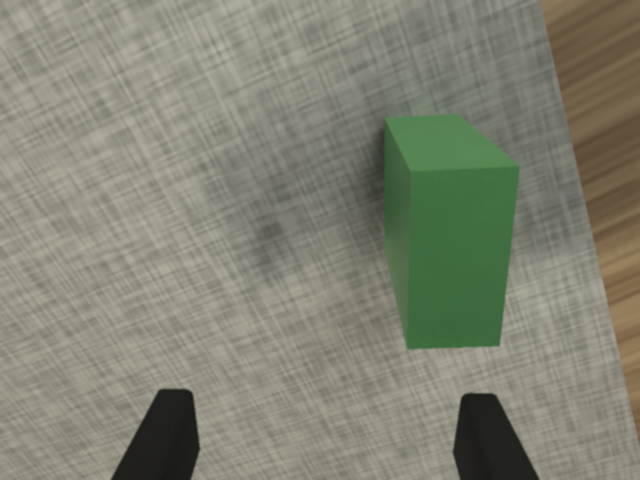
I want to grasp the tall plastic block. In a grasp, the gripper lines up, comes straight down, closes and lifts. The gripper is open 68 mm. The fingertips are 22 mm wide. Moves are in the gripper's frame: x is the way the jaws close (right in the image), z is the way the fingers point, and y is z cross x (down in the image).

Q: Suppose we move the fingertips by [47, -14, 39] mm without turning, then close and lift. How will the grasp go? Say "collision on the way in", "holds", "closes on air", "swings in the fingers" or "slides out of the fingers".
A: slides out of the fingers

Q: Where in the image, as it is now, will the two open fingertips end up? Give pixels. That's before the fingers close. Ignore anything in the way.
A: [367, 299] and [581, 302]
